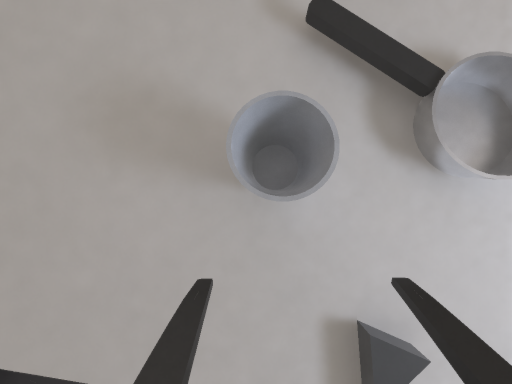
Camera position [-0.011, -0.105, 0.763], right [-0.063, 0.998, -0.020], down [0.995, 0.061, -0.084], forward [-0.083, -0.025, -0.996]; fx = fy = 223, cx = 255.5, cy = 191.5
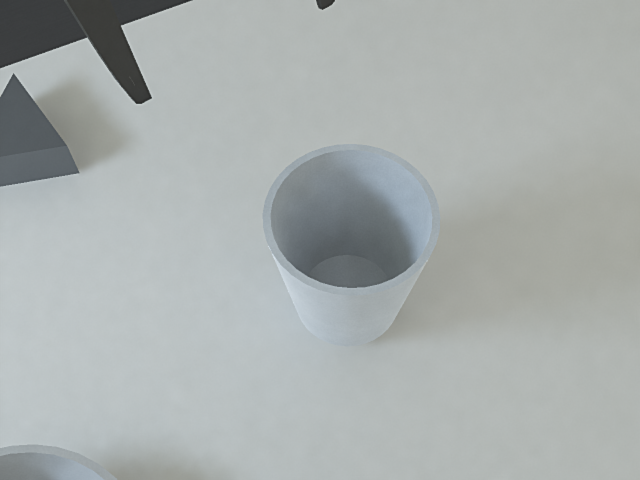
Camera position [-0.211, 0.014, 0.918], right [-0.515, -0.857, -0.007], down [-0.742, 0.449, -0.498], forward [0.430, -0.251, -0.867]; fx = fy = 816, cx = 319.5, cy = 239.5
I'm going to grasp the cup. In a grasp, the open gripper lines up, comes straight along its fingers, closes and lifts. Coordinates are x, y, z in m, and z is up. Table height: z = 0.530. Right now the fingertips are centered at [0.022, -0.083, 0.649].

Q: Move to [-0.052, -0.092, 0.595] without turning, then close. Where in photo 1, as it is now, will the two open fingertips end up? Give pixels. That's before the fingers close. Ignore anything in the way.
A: [223, 158] and [338, 157]

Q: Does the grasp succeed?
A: Yes.
